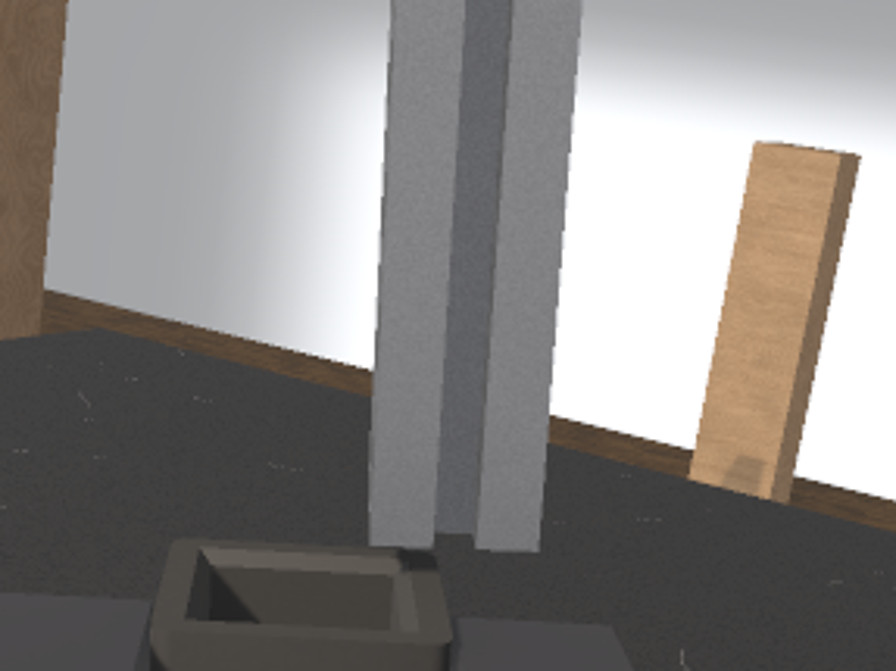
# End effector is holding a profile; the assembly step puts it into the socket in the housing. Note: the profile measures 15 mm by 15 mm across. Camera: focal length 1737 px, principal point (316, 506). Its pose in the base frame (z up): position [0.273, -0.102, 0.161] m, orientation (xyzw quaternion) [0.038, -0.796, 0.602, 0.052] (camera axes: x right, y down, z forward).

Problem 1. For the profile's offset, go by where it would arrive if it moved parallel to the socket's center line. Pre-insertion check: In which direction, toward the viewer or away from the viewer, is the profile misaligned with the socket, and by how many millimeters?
Away from the viewer, 12 mm

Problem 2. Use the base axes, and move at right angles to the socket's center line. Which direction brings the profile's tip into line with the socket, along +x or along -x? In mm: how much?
+x, 13 mm

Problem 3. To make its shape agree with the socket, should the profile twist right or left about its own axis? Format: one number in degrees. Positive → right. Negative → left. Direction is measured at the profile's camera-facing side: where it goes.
1

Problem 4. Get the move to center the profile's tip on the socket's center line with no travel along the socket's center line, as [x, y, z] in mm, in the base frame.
[13.4, 11.4, -1.1]

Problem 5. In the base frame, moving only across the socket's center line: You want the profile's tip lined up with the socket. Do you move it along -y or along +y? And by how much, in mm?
+y, 11 mm

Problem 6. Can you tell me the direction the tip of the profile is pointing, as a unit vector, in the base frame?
[-0.09, -0.05, -0.99]

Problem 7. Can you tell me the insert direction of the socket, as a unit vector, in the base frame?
[-0.07, -0.01, -1.00]

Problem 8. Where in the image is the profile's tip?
(449, 521)

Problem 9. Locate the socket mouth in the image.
(303, 587)

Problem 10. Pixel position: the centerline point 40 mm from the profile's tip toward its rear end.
(476, 82)

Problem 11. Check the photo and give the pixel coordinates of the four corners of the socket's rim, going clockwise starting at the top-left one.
(212, 552), (394, 562), (403, 626), (200, 615)

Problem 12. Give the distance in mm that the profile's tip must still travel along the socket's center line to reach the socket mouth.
3 mm
